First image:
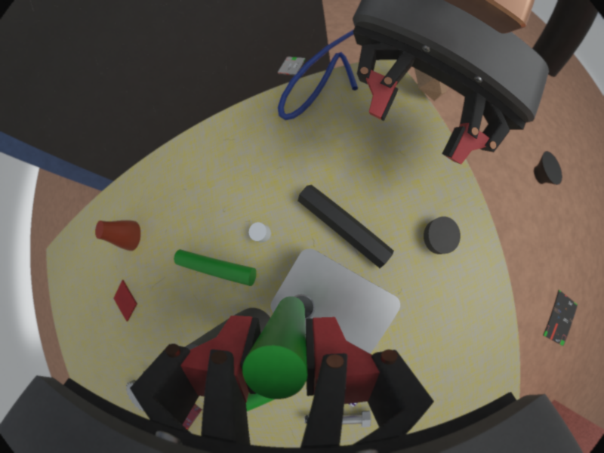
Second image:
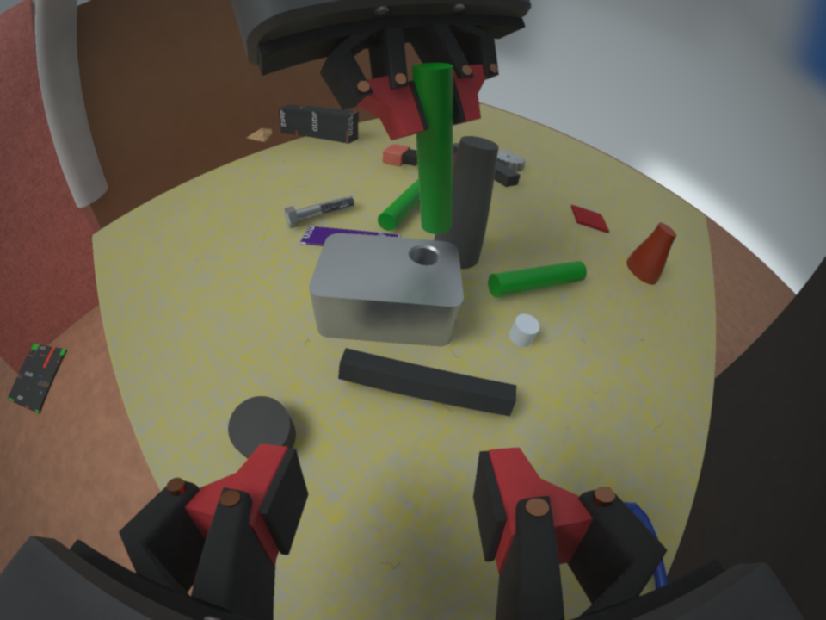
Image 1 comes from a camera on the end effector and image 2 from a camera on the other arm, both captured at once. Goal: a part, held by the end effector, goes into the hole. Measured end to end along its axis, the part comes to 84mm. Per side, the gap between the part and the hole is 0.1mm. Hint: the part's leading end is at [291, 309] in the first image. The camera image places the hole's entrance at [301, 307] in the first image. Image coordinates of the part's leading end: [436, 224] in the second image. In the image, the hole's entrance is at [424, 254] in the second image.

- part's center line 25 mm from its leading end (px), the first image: [288, 319]
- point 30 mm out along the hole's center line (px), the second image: [431, 210]
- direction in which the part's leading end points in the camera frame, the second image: [0.06, 0.58, 0.81]
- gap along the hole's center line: 22.5 mm
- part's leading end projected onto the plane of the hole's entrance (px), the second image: [431, 256]
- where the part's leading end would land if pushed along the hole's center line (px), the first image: [298, 303]

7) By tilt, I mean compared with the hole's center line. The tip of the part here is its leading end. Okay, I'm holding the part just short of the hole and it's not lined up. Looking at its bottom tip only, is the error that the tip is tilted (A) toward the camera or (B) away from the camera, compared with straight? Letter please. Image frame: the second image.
B

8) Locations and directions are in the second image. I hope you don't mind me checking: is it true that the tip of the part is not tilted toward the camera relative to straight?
Yes

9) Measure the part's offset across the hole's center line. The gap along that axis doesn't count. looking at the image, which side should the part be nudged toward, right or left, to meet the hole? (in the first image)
right

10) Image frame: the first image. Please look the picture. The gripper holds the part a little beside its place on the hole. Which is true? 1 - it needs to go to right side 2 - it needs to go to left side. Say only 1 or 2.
1
